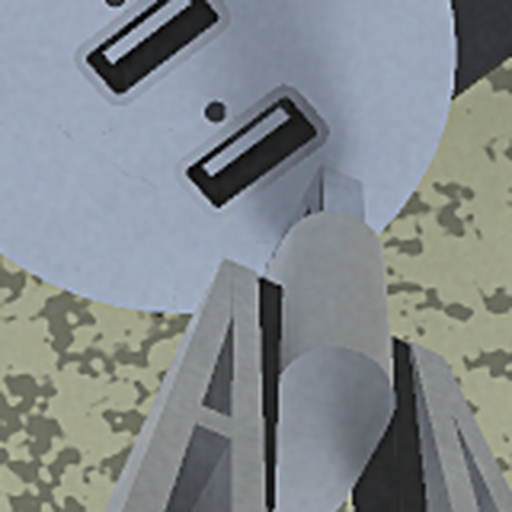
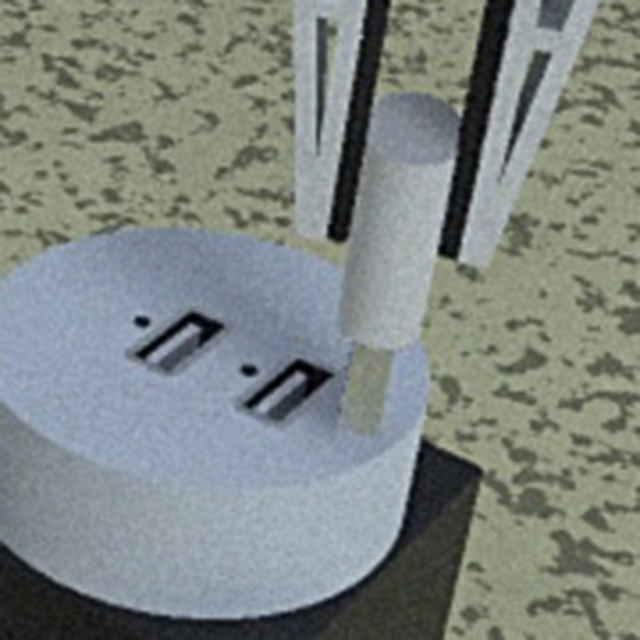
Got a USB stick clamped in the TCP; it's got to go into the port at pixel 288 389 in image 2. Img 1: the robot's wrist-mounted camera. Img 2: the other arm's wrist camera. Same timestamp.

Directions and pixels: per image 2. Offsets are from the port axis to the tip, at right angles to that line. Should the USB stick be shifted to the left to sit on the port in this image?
Yes

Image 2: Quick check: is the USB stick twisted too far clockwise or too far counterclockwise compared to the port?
counterclockwise

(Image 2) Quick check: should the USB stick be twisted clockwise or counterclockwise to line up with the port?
clockwise

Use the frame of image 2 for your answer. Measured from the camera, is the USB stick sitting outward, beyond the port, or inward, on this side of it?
Inward

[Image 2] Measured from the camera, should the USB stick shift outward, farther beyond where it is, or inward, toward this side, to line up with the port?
Outward

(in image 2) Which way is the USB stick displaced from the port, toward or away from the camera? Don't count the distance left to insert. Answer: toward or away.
toward
